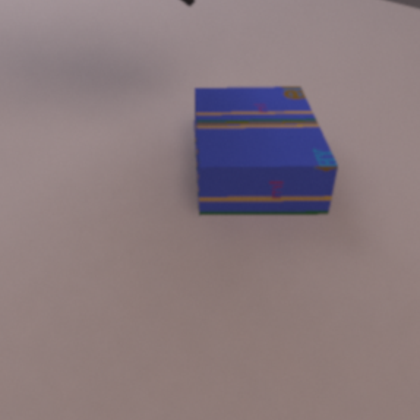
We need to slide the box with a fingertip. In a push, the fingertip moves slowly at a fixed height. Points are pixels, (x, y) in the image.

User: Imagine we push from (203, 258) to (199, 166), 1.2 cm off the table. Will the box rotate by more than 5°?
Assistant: Yes
